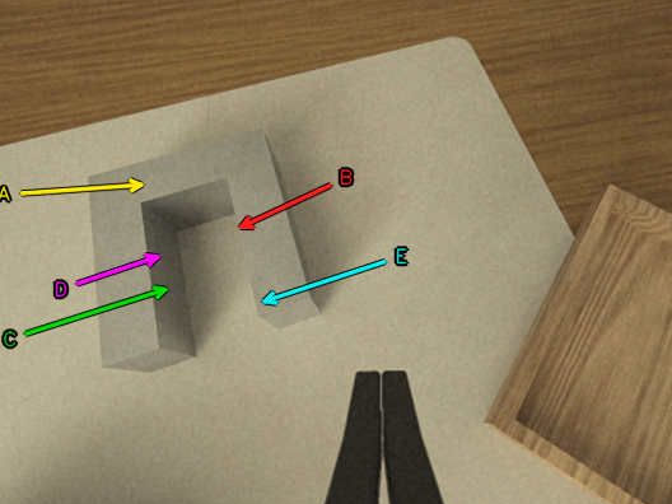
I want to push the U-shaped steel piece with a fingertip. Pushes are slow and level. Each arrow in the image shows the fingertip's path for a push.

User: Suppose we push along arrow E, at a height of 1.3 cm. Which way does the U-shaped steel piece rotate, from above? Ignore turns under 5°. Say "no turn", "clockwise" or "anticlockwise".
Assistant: clockwise

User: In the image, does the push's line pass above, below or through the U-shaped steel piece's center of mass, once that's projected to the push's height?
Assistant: Below it

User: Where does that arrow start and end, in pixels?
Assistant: From [384, 261] to [264, 301]
